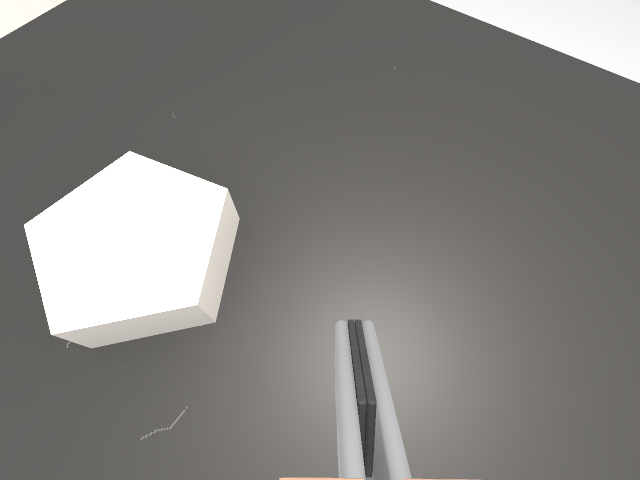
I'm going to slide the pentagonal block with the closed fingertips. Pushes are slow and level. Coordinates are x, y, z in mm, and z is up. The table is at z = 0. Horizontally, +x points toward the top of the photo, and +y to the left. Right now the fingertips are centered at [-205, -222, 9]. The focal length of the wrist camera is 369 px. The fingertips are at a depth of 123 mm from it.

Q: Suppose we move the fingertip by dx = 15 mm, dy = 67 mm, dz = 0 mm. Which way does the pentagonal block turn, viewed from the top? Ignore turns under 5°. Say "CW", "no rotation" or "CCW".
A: CW

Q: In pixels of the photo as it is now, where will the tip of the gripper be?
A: [162, 306]

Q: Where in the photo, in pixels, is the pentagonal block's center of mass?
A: [141, 248]

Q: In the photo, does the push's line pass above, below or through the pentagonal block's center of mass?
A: Below it
